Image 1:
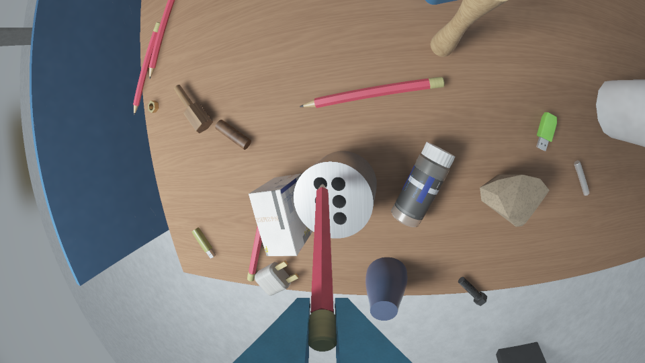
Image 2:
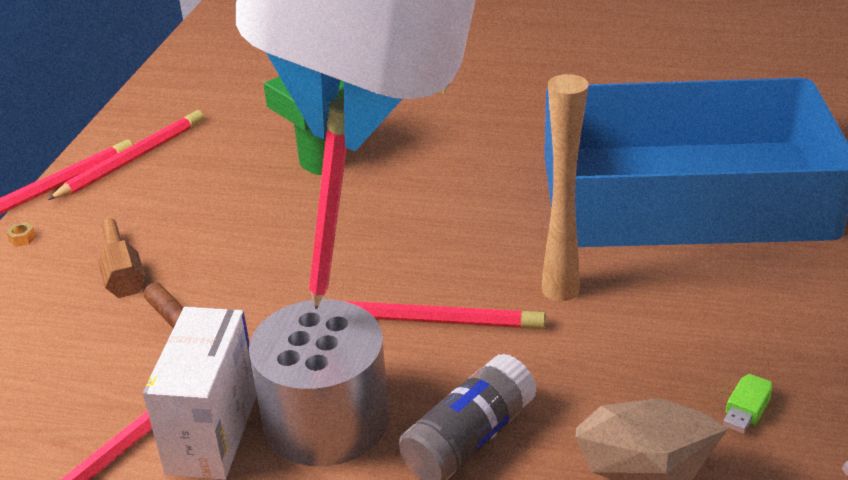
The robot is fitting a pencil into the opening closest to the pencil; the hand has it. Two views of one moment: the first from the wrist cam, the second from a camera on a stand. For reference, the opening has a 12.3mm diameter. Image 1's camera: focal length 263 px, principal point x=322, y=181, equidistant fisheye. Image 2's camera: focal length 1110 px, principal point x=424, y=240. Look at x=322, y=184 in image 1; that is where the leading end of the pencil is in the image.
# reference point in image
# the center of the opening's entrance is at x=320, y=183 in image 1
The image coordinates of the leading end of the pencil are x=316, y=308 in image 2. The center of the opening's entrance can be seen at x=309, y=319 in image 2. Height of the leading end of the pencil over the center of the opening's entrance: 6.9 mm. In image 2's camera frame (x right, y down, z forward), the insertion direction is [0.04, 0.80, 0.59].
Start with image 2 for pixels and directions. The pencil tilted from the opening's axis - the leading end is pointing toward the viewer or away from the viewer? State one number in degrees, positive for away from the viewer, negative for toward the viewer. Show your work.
If it were straight, the pencil would be seen about 50° from end-on
It's seen about 38° from end-on
Its tail end leans 50 - 38 = 12° toward the viewer, so its leading end points away from the viewer
Final answer: 12
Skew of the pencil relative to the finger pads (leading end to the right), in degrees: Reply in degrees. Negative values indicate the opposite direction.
0
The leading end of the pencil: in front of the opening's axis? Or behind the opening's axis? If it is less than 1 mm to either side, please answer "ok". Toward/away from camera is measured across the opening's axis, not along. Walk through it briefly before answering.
Image 2: leading end at x=316, y=308, opening at x=309, y=319
Image 1: leading end at x=322, y=184, opening at x=320, y=183
Let g be the gap along the axis, d the offset away from image 2's camera, and s the offset to the right in image 2
s ≈ 4.3 mm
In image 2 it looks 5.4 mm out along the axis: 0.77 g + 0.64 d = 5.4
In image 1 it looks 1.4 mm across the axis (right is positive): -0.94 d + 0.35 s = 1.4
Solving: g = 6.9 mm, d = 0.1 mm
Final answer: ok
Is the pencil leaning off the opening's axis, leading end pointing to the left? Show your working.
Leading end at x=316, y=308
50 mm back along its center line: x=323, y=248
If it were straight, that would be at x=306, y=234
The difference has a component of 15.1 px to the right
At about 1.95 px/mm, that's 15.1 / 1.95 = 7.7 mm
Its tail end leans asin(7.7 / 50) = 9° that way, so its leading end points to the left
Final answer: yes
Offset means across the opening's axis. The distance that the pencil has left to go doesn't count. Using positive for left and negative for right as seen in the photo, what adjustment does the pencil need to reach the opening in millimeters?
+4.3 mm
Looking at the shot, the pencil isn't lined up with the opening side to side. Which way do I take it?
Left
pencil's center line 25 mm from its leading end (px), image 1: x=322, y=197
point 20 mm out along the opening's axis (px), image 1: x=313, y=190
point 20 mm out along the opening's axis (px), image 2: x=305, y=291
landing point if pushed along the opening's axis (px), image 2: x=317, y=318
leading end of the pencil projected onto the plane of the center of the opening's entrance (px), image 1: x=324, y=181
